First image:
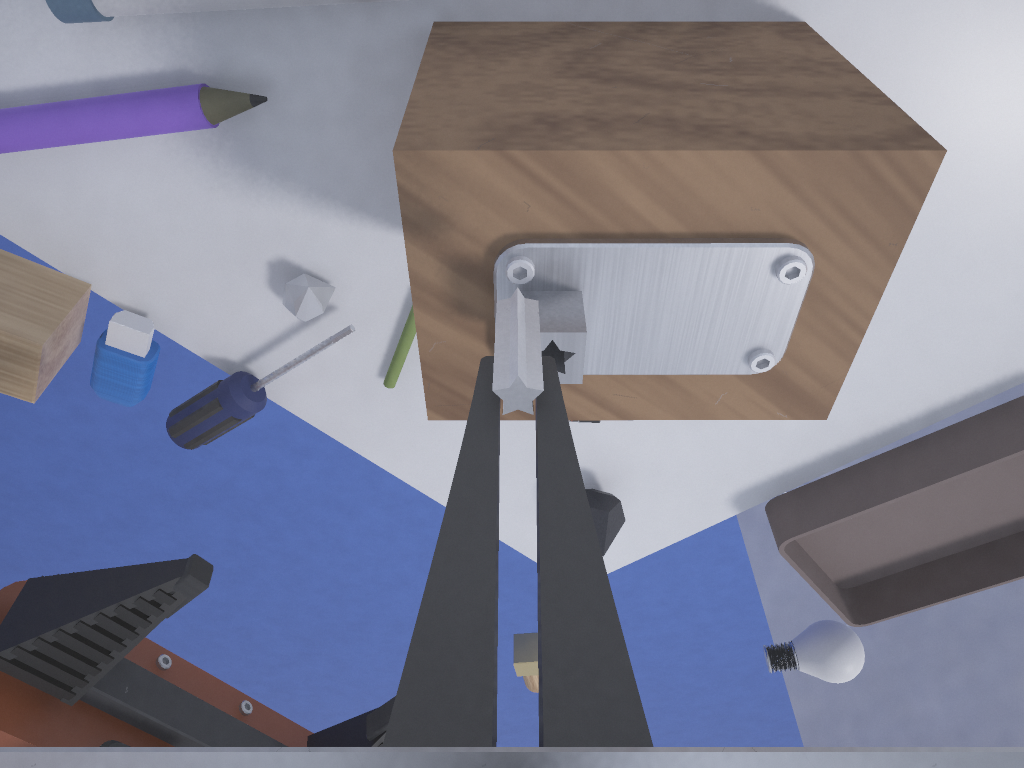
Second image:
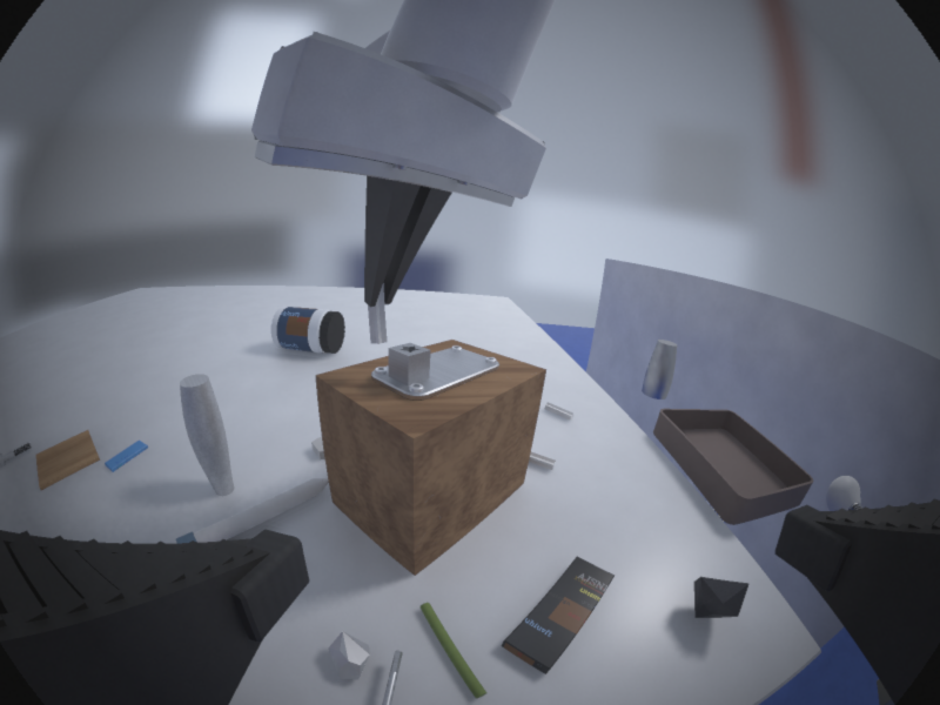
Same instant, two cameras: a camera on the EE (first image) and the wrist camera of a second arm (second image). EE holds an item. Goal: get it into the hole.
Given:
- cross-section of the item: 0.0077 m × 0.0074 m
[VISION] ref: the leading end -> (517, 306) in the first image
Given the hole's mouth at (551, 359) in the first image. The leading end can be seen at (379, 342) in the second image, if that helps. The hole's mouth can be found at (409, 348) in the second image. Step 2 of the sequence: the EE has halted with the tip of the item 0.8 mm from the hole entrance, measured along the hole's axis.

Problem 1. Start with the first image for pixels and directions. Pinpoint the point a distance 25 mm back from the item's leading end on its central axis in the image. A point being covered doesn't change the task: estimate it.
(518, 380)
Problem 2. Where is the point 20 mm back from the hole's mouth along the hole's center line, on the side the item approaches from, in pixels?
(555, 431)
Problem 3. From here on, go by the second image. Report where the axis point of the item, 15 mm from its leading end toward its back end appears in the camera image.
(376, 310)
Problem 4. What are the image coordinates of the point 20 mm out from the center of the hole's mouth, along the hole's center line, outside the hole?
(411, 305)
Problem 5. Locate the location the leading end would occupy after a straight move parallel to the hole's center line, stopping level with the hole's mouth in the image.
(378, 344)
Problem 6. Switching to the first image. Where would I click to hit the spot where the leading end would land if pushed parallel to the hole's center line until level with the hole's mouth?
(517, 304)
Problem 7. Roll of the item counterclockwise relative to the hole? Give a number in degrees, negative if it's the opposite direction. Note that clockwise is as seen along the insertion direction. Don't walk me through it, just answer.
0.0
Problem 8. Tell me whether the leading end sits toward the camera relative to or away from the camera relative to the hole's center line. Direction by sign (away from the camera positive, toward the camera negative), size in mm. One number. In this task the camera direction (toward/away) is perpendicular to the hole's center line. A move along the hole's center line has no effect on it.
-14.0
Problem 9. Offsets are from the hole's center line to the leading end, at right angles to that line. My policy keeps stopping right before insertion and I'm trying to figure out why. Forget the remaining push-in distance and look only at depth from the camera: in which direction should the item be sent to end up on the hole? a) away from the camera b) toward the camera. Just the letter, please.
a
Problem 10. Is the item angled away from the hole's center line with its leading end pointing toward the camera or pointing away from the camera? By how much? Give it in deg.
Away, 8.9°
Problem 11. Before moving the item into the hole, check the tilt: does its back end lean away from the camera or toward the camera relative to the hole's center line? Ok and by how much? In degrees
Toward, 8.9°
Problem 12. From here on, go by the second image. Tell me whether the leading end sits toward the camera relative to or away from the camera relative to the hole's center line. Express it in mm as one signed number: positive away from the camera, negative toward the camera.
6.0
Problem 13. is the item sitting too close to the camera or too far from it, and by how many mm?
too far from the camera, 6.0 mm
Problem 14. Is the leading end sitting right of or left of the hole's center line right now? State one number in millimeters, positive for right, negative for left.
-14.1
